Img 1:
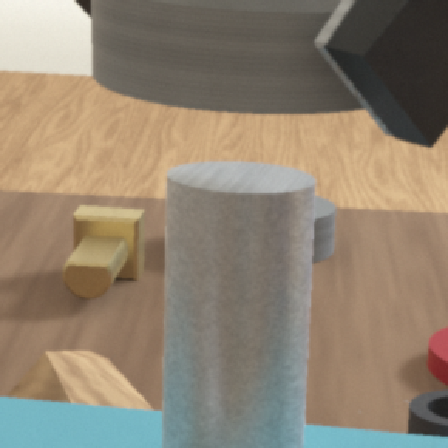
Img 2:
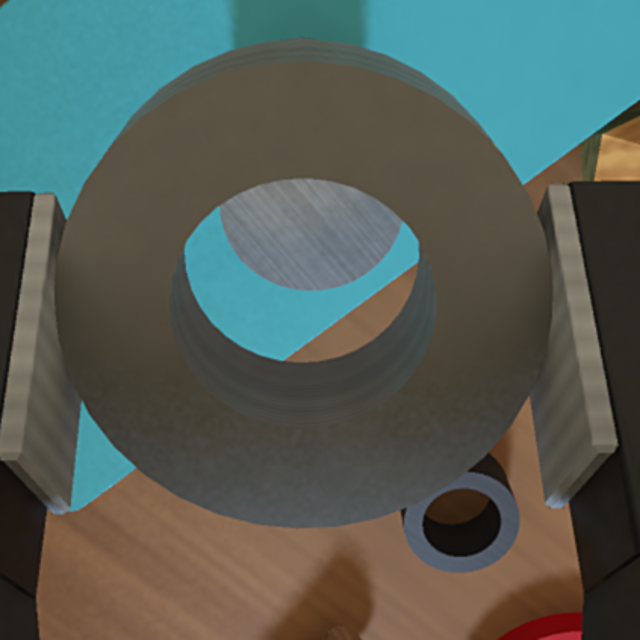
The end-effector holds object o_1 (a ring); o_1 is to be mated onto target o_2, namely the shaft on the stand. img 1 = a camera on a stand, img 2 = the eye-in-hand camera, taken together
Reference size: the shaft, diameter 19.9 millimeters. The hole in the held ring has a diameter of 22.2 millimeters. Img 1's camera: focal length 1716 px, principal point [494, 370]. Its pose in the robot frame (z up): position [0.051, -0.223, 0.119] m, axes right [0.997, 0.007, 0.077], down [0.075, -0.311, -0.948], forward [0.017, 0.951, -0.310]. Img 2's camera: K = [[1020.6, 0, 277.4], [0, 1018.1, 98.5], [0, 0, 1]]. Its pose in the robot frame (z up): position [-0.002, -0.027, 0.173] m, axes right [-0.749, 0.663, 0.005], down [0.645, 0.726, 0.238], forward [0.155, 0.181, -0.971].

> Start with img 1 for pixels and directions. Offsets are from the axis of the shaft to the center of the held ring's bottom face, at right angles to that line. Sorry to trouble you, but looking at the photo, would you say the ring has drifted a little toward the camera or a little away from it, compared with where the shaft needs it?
toward

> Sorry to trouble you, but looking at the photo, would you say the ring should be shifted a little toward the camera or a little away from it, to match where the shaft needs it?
away

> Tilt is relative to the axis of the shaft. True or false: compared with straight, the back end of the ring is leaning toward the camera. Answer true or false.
true

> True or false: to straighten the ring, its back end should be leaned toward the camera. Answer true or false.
false

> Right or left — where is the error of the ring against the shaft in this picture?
Right
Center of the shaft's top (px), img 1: [241, 176]
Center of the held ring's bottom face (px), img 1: [253, 80]
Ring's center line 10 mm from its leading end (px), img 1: [254, 4]
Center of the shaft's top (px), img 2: [312, 205]
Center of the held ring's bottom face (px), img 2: [301, 254]
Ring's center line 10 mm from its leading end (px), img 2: [302, 295]
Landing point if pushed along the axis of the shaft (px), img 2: [298, 207]
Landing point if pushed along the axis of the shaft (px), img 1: [250, 178]
